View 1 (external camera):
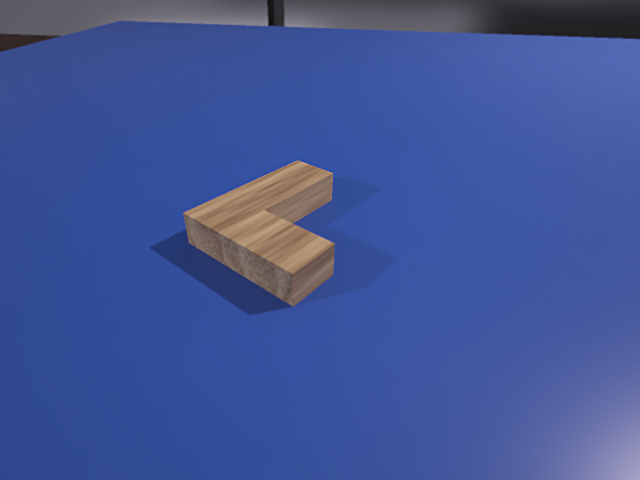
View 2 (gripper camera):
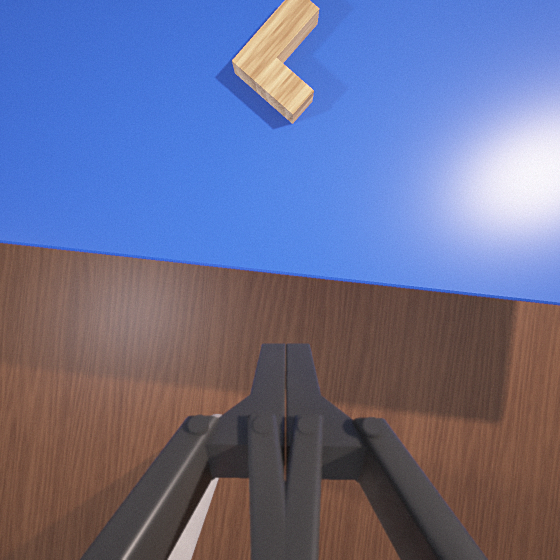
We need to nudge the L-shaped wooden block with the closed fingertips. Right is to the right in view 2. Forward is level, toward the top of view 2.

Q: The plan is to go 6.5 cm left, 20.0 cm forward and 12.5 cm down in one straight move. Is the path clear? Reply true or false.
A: true
